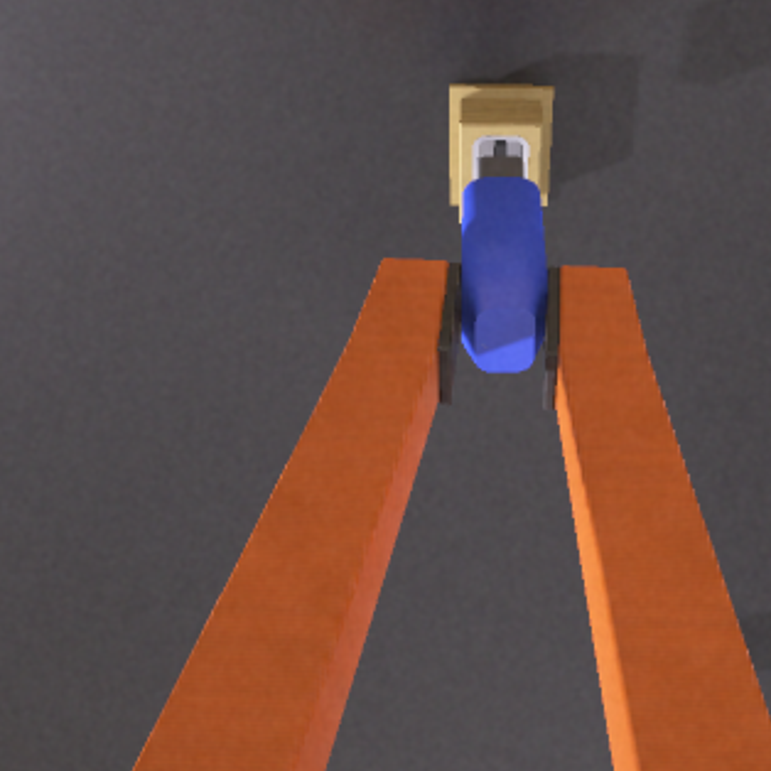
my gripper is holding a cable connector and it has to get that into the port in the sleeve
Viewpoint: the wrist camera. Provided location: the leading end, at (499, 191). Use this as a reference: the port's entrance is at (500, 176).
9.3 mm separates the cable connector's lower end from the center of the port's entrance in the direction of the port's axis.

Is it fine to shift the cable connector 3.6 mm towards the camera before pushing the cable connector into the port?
No. That move goes the wrong way. Swing the cable connector's tail end 2° towards the camera, pivoting on its leading end. Move the cable connector 3.6 mm away from the camera. Then push it straight in.

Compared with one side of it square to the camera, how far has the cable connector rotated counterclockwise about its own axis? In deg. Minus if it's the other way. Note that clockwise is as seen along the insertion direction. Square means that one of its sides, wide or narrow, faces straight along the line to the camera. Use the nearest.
-3

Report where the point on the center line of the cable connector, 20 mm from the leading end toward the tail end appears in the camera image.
(502, 275)

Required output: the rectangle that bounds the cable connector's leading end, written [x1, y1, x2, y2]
[476, 155, 524, 225]

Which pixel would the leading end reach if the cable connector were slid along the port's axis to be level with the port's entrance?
(499, 158)

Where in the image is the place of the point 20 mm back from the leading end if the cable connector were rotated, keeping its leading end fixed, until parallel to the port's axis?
(500, 272)

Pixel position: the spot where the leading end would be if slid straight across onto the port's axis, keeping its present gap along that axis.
(500, 209)

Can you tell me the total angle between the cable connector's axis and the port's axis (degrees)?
2
